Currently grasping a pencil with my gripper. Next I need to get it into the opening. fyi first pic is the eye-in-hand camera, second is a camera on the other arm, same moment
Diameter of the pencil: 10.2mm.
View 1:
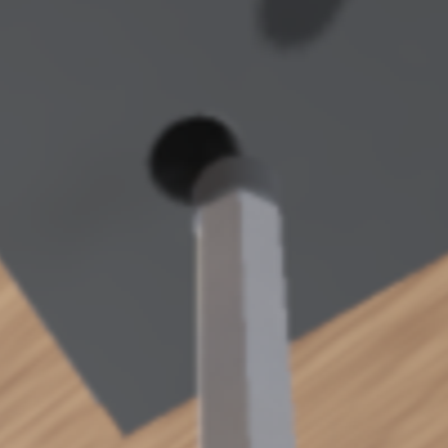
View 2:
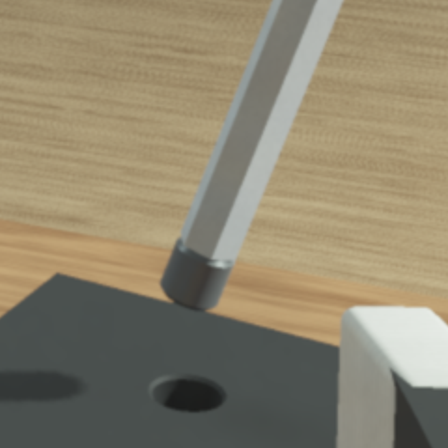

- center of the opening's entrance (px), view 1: [196, 158]
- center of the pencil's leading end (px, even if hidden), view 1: [237, 188]
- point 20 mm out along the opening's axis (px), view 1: [220, 194]
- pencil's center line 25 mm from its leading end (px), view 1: [240, 289]
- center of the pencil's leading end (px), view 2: [186, 298]
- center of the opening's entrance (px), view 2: [187, 392]
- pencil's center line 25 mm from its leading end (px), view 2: [240, 164]
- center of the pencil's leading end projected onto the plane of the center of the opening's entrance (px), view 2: [179, 385]
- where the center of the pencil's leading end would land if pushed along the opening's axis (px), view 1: [215, 159]

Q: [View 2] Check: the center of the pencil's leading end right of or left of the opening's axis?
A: left

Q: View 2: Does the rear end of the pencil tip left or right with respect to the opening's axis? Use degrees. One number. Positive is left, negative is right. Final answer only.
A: -16

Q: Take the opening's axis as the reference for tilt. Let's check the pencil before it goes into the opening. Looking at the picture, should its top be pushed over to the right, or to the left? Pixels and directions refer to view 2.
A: Left

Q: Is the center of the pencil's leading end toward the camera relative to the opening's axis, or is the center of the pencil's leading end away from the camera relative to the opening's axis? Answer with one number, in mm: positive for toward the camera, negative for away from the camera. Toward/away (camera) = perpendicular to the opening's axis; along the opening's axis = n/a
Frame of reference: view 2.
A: -2.1
